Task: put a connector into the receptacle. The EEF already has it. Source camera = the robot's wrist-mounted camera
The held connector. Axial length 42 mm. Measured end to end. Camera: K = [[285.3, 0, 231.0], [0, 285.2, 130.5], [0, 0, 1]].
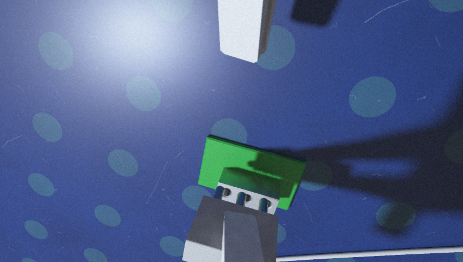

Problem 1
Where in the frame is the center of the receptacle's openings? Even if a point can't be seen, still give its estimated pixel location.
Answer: (246, 198)

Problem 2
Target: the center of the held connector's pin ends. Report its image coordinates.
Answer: (242, 195)

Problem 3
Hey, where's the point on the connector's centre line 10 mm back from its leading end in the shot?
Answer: (239, 208)

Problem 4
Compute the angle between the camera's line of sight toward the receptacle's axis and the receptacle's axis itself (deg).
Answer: 41

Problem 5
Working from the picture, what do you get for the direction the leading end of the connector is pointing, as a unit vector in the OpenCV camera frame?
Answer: [0.18, -0.47, 0.87]

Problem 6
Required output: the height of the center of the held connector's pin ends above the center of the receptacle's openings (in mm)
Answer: 9

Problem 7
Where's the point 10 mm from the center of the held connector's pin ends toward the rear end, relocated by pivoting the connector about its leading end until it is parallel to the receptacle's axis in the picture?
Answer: (239, 207)

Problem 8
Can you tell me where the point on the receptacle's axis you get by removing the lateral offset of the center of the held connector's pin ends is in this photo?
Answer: (244, 208)

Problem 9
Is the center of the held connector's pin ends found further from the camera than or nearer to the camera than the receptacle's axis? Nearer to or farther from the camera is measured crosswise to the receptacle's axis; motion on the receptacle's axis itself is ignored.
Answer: Nearer

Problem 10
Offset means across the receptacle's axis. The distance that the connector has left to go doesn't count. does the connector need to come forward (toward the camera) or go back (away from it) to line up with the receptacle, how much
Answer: back, 9 mm

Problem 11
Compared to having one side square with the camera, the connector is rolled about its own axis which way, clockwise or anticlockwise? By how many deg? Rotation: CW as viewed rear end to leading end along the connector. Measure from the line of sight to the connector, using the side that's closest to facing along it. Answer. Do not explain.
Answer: 3° clockwise
